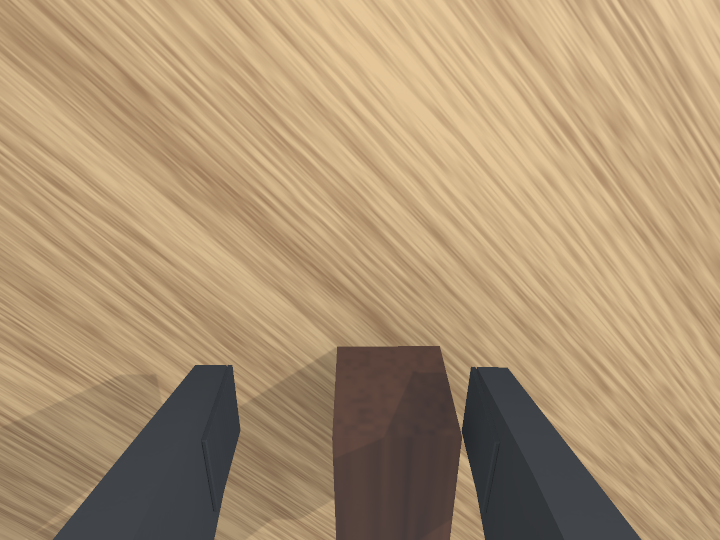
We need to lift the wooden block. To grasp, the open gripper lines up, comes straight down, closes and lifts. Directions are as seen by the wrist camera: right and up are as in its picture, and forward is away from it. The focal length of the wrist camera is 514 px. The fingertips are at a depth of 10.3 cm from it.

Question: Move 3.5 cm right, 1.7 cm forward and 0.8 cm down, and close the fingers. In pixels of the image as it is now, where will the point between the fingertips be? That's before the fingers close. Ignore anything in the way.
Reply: [500, 416]

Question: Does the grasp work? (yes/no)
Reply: no
